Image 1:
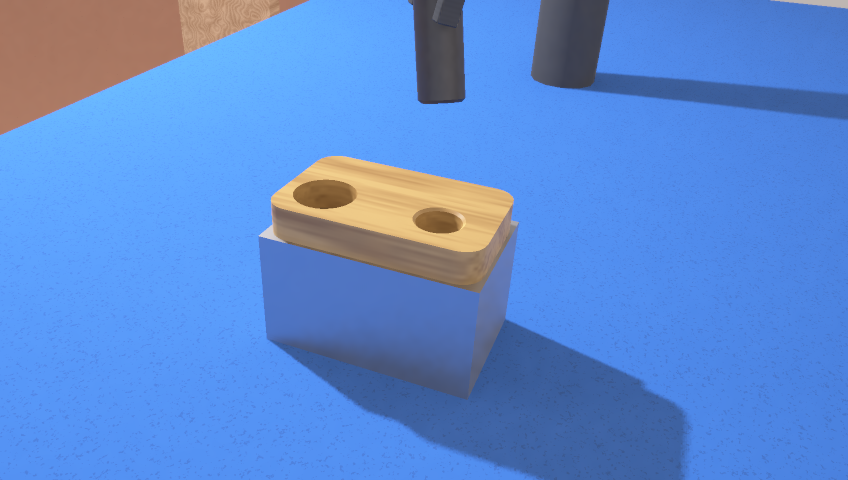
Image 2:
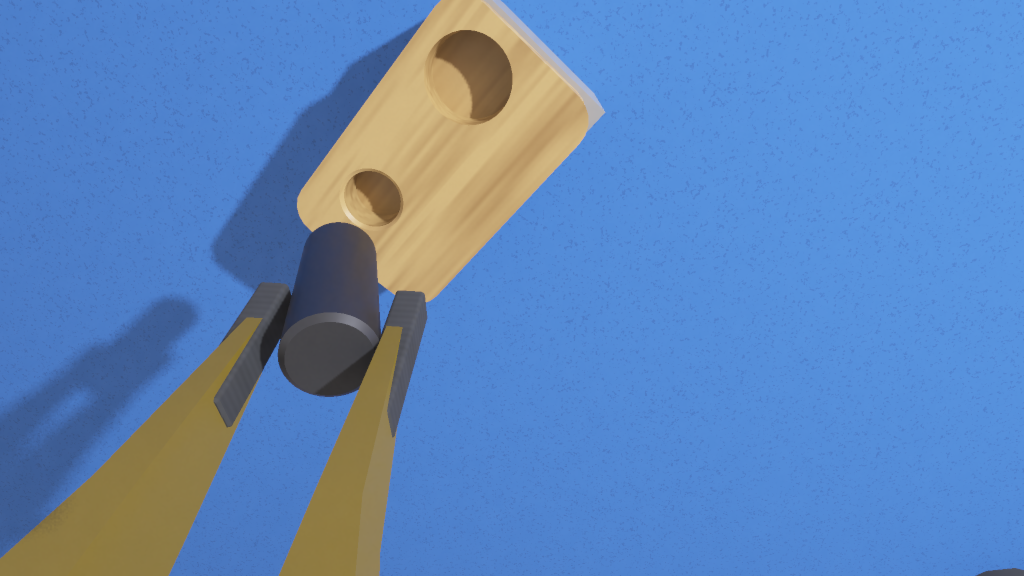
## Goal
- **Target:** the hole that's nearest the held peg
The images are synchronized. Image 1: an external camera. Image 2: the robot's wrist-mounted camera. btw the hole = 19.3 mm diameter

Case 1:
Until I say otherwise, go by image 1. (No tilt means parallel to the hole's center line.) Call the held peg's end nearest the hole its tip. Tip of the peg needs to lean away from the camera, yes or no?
Yes
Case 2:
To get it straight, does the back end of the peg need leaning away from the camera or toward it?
Toward the camera
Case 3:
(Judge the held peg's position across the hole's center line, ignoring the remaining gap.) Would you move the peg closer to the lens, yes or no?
Yes
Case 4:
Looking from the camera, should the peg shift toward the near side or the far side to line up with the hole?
Near side
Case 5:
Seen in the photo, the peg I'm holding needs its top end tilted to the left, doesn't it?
No
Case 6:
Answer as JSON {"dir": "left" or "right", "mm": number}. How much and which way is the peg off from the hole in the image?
{"dir": "left", "mm": 2.3}
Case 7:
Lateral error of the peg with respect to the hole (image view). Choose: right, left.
Left
